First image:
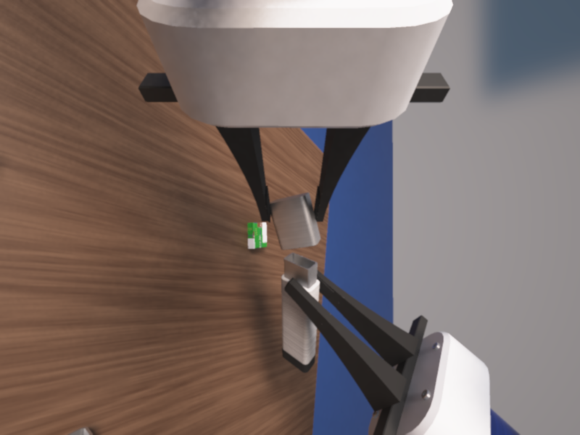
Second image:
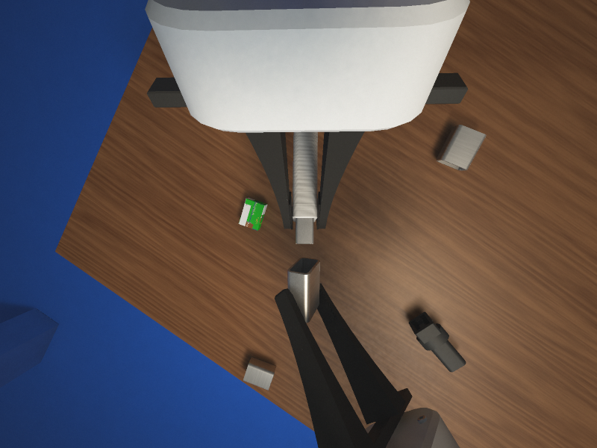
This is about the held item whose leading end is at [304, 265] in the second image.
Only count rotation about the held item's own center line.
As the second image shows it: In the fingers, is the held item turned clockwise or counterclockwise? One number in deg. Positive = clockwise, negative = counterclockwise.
-19
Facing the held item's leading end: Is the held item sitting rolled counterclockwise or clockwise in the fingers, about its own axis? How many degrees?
counterclockwise, 19°
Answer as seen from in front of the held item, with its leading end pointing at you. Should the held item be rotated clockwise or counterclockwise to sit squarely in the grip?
clockwise
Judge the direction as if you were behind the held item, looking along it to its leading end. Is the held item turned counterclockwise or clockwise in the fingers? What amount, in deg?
clockwise, 19°
